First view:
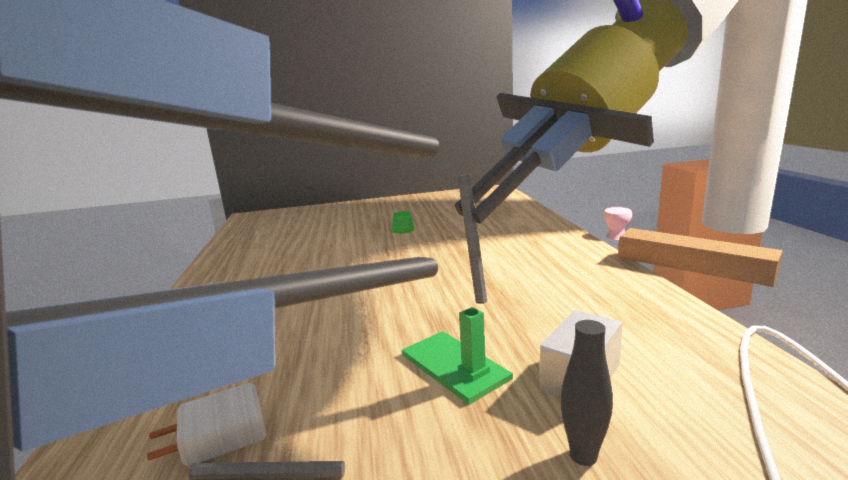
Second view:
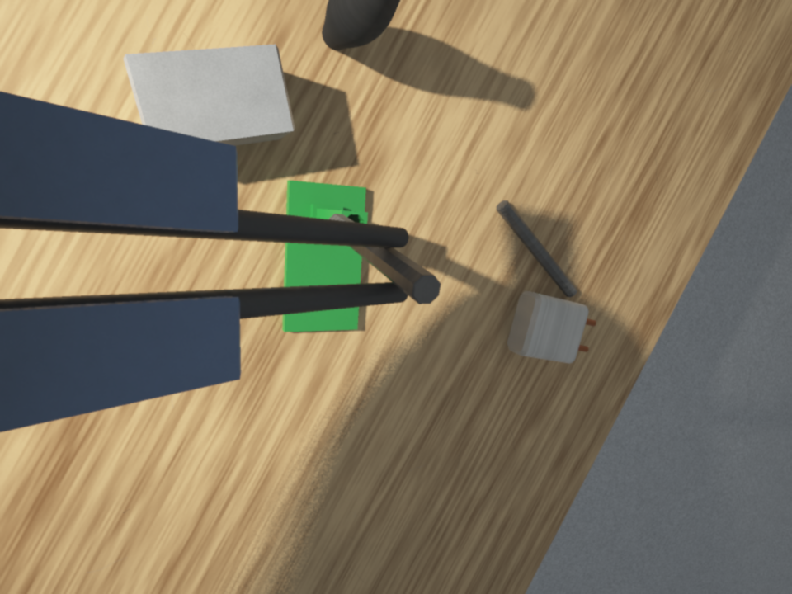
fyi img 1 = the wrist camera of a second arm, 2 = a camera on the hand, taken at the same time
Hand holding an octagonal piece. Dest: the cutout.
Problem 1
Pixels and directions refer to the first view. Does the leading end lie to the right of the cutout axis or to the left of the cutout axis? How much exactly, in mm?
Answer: Right, 7.2 mm
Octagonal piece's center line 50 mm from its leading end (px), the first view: [471, 230]
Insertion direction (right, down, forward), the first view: [0.07, 0.94, 0.33]
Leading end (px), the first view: [481, 302]
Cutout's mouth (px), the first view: [471, 312]
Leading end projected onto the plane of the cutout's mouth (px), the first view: [481, 308]
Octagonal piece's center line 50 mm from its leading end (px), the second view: [378, 254]
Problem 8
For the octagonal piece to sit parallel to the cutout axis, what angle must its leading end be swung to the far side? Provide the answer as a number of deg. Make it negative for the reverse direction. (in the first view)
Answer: 7.0
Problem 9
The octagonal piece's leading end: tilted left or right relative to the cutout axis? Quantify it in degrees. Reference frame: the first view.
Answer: Right, 5.6°
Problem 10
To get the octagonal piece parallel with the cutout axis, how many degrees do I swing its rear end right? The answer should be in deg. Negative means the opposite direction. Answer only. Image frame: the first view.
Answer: 5.6
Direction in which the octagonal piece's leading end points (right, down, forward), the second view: [-0.38, -0.34, 0.86]
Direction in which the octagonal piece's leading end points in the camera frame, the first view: [0.16, 0.97, 0.20]
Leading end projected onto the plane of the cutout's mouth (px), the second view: [334, 222]
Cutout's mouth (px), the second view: [354, 225]
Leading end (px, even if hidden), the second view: [337, 223]
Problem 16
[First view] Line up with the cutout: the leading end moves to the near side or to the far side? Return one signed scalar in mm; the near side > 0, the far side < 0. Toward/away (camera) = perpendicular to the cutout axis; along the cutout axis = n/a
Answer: 5.6
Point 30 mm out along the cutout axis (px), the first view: [469, 271]
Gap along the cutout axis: 4.7 mm
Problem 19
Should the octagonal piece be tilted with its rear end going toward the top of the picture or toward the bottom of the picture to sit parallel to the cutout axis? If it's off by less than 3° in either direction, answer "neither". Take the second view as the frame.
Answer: Up
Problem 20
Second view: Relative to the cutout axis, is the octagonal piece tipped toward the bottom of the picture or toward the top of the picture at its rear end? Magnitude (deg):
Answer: Down, 8.9°
